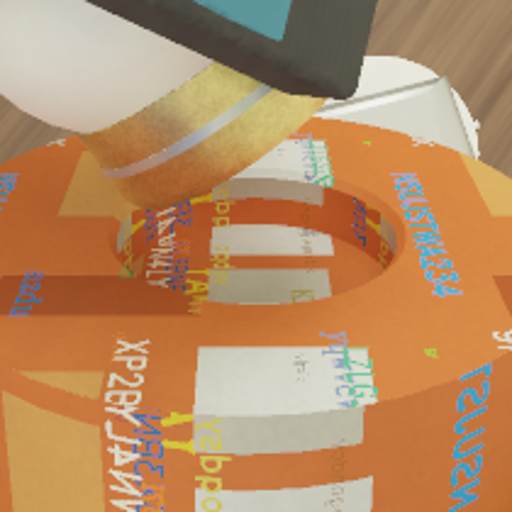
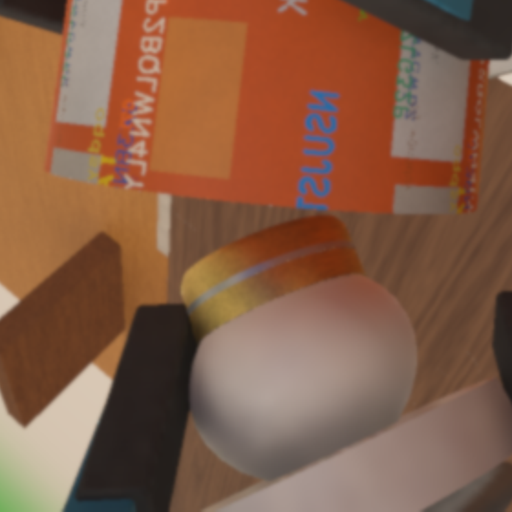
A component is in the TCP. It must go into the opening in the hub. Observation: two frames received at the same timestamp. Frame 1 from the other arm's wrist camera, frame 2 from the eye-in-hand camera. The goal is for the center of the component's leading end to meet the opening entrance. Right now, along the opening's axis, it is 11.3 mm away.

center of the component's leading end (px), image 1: (239, 130)
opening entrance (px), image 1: (256, 226)
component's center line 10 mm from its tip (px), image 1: (189, 60)
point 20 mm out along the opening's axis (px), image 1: (257, 63)
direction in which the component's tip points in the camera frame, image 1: [0.56, 0.80, 0.22]
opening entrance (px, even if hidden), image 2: (255, 184)
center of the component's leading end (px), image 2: (263, 251)
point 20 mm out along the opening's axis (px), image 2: (242, 300)
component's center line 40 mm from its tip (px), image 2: (349, 492)
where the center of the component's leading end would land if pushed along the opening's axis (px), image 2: (270, 186)
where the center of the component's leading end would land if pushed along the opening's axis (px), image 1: (239, 220)
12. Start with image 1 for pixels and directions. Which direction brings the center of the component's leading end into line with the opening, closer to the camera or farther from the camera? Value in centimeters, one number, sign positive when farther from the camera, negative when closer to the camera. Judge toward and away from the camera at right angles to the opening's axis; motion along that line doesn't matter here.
-0.2
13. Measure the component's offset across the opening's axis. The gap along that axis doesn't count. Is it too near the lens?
No
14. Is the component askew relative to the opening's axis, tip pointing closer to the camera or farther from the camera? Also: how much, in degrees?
closer, 4°
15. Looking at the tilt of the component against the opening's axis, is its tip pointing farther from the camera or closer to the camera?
closer
